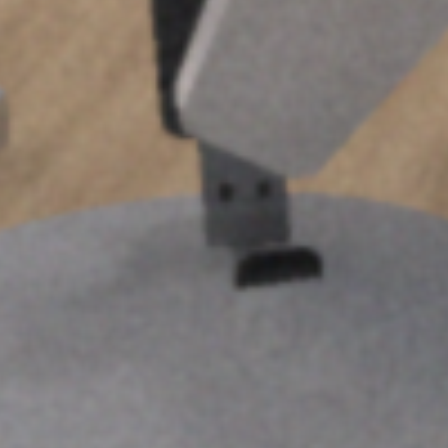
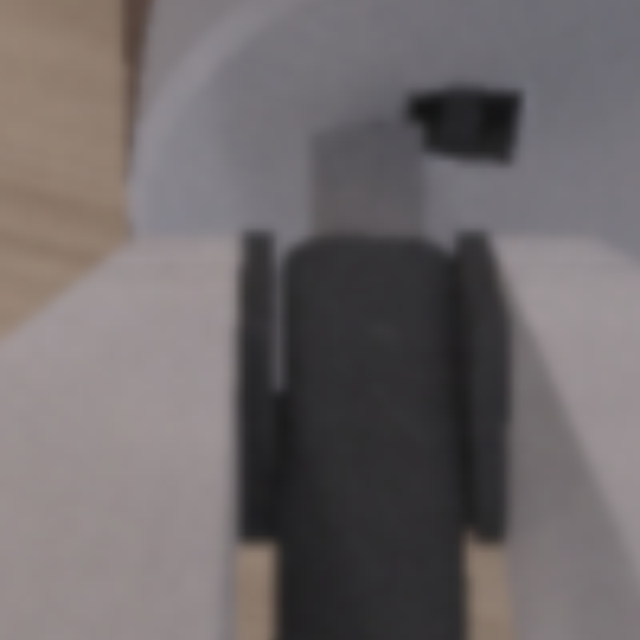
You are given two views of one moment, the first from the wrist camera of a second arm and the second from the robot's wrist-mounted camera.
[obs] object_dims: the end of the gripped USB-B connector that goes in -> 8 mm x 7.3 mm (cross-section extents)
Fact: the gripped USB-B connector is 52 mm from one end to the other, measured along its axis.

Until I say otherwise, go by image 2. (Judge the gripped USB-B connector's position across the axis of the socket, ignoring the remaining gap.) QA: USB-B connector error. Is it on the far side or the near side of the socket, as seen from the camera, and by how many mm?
Far side, 2.3 mm

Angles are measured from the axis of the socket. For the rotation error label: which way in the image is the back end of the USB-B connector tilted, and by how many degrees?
Right, 3°

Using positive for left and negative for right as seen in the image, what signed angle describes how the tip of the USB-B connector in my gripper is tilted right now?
3°

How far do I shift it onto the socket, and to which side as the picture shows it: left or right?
6.4 mm to the right

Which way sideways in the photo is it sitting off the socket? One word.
left

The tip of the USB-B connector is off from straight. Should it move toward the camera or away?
toward
